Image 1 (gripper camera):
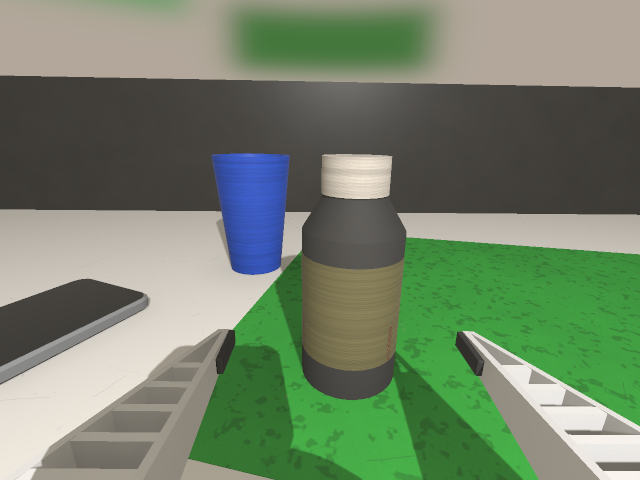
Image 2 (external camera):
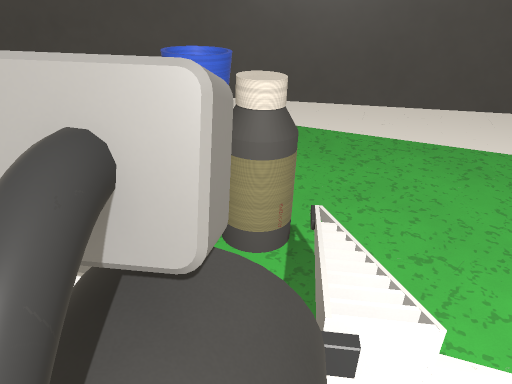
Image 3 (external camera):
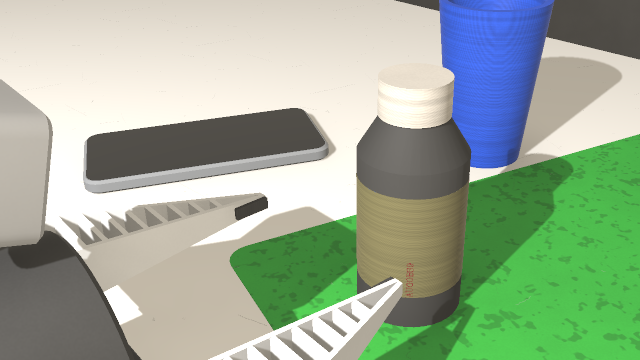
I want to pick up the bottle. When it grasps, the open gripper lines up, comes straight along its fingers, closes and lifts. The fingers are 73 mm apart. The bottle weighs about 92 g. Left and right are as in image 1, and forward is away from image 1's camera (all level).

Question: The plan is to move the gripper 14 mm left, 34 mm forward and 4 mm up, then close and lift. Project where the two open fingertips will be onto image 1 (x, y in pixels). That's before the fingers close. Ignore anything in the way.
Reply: (221, 281) and (392, 282)

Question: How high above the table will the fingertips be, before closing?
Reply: 48 mm

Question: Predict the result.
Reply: A finger hits the bottle on the way in.
